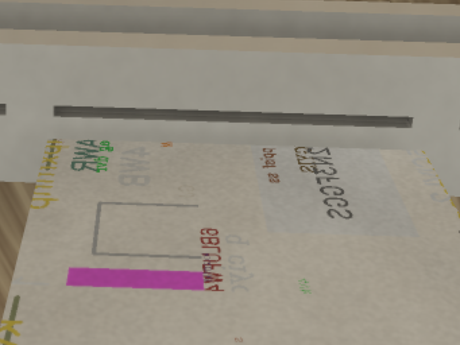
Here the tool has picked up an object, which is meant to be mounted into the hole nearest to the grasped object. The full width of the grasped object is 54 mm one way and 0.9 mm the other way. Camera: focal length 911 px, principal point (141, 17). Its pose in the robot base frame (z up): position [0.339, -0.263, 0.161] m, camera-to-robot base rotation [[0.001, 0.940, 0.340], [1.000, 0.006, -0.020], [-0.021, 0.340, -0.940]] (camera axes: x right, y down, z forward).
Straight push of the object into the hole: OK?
Yes. It's lined up and straight, so guide it straight in.

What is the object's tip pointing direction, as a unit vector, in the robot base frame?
[0.00, 0.00, -1.00]

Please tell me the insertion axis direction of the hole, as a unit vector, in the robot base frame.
[0.00, 0.00, -1.00]

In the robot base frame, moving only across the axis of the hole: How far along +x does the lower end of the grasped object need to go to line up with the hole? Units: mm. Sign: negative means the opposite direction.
0

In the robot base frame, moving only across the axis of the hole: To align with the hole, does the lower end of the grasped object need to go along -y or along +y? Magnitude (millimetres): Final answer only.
0 mm

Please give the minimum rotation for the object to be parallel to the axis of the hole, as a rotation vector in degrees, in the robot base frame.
[0, 0, 0]

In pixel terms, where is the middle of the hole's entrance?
(232, 116)

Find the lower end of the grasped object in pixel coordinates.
(234, 146)

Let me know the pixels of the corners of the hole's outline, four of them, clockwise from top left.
(56, 105), (410, 116), (408, 128), (56, 116)

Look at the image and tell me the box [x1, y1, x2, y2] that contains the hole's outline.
[56, 105, 410, 128]

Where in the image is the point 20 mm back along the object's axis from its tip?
(247, 223)

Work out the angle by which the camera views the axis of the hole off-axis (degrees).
26

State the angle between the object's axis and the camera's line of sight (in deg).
28

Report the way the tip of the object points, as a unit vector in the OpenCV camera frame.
[0.02, -0.34, 0.94]

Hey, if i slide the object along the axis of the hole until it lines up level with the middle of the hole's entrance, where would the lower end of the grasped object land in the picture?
(230, 118)
